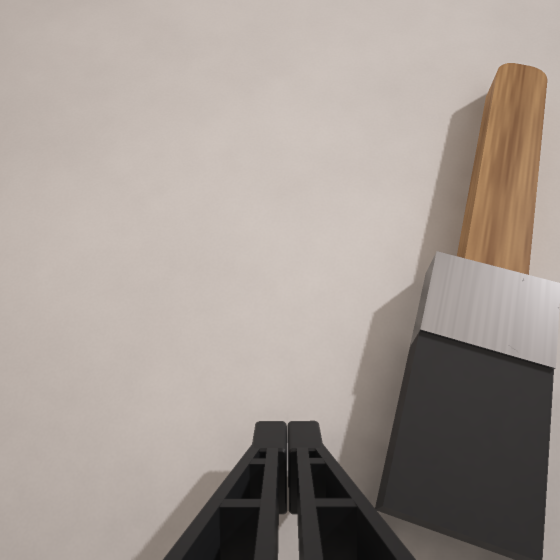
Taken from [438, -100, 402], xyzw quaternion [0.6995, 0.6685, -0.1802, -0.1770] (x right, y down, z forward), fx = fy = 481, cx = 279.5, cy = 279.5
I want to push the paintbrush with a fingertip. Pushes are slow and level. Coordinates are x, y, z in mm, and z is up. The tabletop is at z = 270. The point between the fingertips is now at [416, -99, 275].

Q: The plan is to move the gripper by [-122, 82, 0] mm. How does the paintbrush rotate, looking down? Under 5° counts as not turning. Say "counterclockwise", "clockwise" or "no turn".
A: no turn

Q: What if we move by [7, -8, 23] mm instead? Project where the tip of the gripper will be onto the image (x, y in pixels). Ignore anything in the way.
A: [247, 464]

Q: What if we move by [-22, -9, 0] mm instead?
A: [250, 365]
